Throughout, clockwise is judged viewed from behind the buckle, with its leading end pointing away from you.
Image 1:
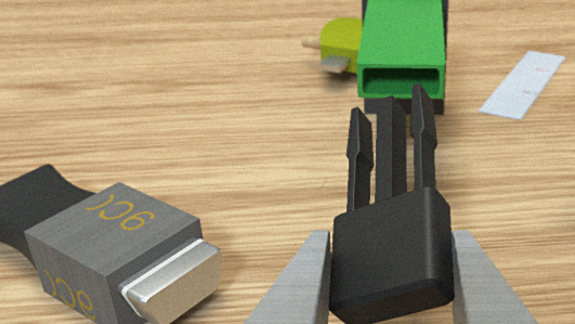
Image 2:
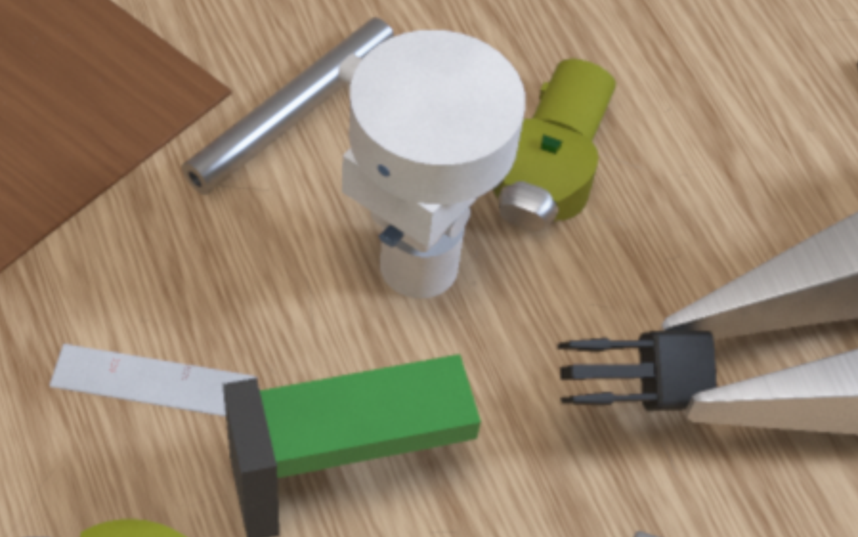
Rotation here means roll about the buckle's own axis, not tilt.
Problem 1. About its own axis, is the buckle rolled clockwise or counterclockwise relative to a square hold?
Counterclockwise
